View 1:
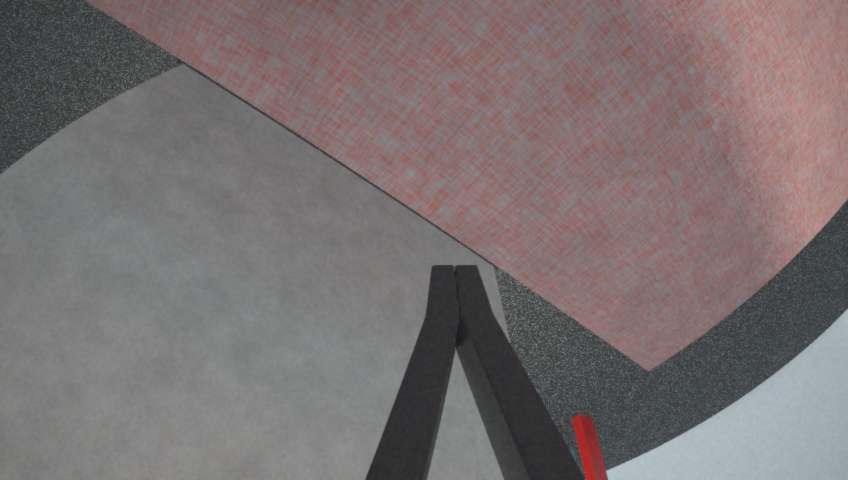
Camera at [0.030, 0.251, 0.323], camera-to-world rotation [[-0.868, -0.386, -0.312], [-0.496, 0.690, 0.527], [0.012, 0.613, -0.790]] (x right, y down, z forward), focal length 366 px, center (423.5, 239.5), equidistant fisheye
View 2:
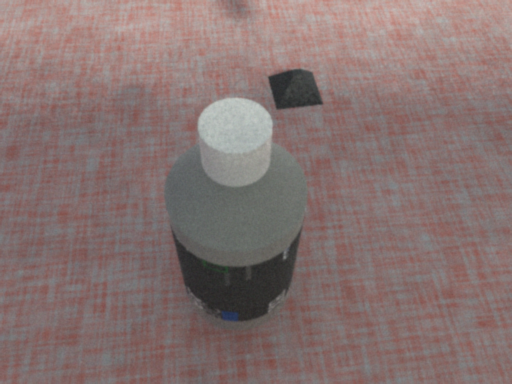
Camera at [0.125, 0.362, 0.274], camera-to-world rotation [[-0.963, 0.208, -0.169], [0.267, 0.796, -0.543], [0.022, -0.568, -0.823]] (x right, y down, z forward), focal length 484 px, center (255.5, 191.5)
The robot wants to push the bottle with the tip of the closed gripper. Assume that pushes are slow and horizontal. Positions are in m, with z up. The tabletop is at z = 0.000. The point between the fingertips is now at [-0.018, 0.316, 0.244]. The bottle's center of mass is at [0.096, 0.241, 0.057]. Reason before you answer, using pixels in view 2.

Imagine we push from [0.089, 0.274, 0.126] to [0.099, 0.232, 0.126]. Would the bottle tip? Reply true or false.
Center of mass: [237, 232]
Path: [279, 209] to [225, 130]
The push is 0.126 m up, and the edge of the base is 0.032 m past the center of mass.
Tipping takes table friction over about 0.3, and most tables have more.
Answer: true
